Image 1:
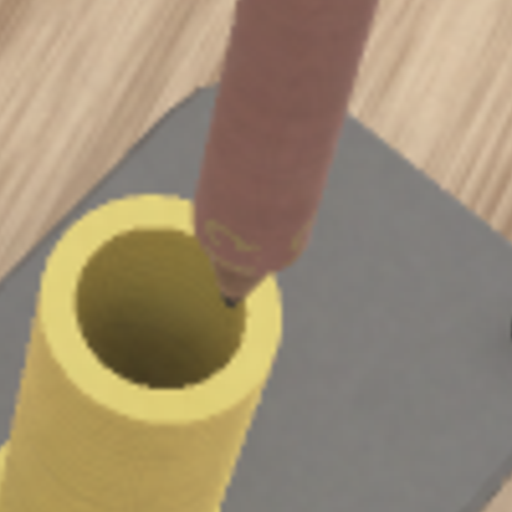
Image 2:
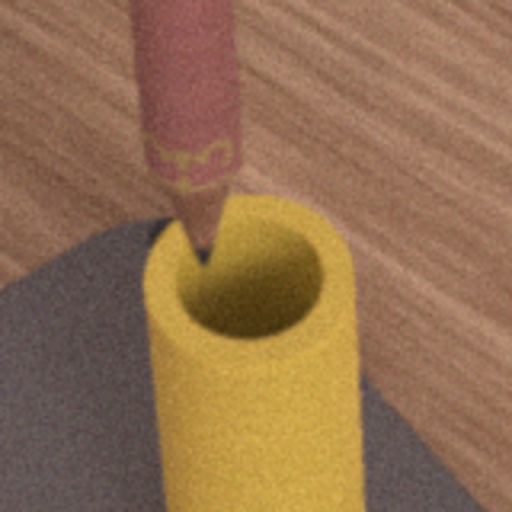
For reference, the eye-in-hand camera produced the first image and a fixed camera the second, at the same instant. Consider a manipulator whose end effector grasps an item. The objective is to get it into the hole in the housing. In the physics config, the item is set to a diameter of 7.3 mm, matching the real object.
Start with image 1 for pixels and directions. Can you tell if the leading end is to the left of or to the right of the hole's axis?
right
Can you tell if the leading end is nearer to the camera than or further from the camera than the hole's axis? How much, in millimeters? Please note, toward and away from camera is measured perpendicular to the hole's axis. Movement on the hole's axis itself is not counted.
1.1 mm nearer
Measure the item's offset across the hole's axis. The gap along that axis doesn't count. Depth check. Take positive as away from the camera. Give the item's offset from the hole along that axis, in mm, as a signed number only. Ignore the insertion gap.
-1.1
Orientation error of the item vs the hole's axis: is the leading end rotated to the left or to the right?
right
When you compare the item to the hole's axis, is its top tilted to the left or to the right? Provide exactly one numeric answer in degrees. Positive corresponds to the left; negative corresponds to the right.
1.6
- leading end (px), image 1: (230, 303)
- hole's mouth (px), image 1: (160, 306)
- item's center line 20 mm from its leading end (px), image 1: (264, 169)
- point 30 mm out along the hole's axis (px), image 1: (219, 99)
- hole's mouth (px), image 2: (249, 278)
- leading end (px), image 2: (204, 263)
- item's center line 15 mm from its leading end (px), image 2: (192, 135)
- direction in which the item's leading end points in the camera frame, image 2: [0.04, 0.66, 0.75]
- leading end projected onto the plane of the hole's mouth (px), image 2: (208, 312)
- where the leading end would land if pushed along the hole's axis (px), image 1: (217, 342)
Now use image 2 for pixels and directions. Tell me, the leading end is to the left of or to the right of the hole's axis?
left
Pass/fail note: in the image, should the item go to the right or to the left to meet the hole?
To the right
